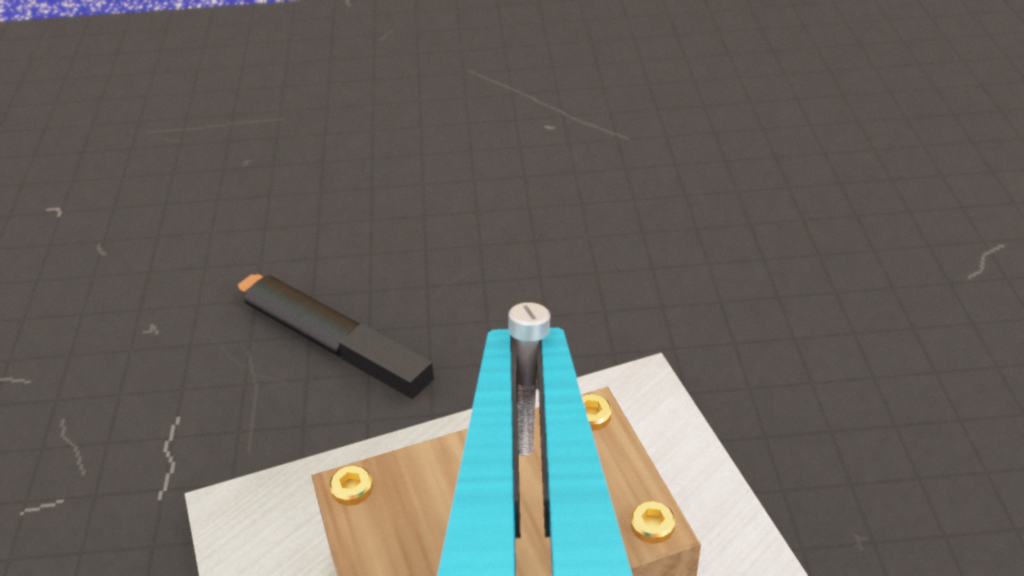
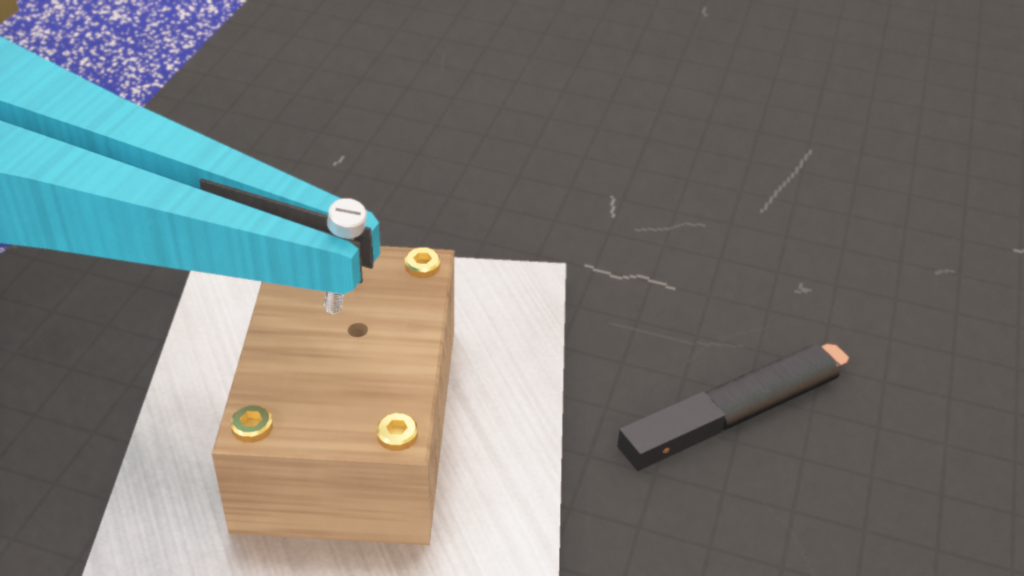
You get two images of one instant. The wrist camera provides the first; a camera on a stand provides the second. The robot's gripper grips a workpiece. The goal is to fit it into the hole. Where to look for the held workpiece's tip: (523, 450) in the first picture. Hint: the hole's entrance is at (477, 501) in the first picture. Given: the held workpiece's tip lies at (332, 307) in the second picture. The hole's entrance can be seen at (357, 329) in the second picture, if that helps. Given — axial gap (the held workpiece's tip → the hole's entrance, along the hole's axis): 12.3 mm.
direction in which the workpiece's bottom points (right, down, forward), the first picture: [-0.03, 0.87, 0.50]
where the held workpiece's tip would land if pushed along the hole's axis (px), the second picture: (337, 358)
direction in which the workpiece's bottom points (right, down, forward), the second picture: [-0.21, 0.61, 0.76]
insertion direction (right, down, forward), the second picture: [-0.03, 0.73, 0.68]
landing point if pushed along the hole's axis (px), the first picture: (525, 500)
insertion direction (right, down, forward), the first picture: [0.03, 0.74, 0.67]
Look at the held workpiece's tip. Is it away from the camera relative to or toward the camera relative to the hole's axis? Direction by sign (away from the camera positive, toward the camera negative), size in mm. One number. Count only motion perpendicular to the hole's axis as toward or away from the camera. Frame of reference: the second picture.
-6
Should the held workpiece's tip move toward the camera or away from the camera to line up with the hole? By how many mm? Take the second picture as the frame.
away, 6 mm
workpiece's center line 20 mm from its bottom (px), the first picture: (528, 336)
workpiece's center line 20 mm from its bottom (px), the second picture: (345, 228)
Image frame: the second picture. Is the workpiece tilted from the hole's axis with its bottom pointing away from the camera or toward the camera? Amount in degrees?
away, 10°
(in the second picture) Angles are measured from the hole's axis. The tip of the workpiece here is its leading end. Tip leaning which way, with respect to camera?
Away from the camera.
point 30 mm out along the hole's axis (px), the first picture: (465, 369)
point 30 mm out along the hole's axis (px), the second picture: (347, 197)
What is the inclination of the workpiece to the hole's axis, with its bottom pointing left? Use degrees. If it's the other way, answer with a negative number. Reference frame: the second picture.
9
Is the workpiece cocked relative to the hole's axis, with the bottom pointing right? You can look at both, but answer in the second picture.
no
